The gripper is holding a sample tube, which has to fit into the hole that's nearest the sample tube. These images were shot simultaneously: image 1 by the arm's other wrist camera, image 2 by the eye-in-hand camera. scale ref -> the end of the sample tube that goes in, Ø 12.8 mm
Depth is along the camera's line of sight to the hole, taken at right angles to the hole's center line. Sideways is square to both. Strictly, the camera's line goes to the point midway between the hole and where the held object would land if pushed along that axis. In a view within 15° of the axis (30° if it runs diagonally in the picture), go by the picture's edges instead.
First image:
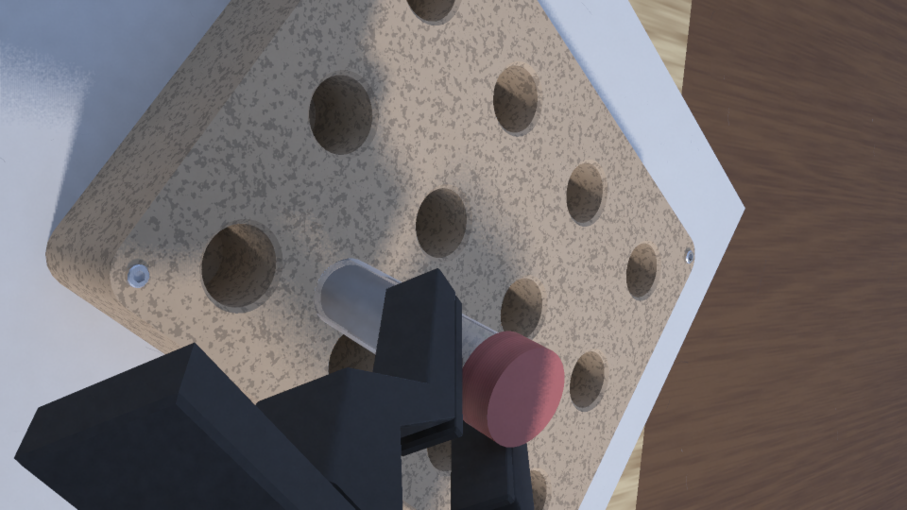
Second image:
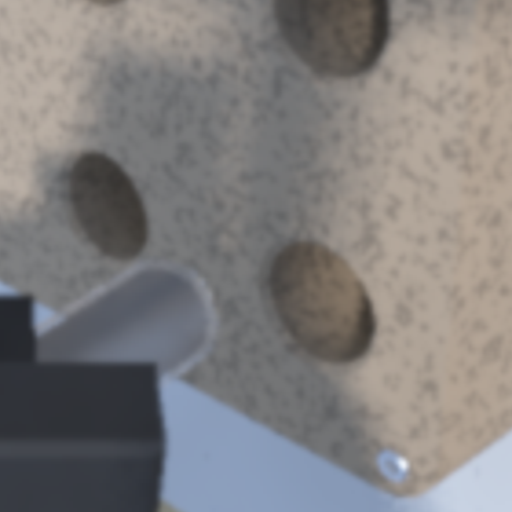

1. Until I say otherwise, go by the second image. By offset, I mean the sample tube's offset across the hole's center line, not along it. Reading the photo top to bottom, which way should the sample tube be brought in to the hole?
Toward the bottom
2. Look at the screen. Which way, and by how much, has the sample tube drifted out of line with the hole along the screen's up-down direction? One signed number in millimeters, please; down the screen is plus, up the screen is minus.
-7.8 mm
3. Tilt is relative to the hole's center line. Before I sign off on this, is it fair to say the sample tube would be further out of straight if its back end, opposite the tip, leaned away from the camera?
No
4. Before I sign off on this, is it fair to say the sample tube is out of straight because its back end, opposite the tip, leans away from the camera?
No
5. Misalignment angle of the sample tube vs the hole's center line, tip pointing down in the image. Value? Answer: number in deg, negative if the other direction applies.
-4
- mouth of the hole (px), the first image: (242, 266)
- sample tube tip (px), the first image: (341, 290)
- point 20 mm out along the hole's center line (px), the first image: (303, 281)
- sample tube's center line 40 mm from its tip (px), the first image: (488, 375)
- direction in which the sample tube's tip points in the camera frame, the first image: [-0.64, -0.29, 0.71]
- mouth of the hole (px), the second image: (314, 306)
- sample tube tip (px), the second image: (175, 307)
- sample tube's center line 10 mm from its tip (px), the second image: (121, 343)
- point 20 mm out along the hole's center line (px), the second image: (198, 374)
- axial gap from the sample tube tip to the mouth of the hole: 20.3 mm
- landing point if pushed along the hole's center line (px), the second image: (295, 241)
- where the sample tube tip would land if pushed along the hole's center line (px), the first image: (278, 275)
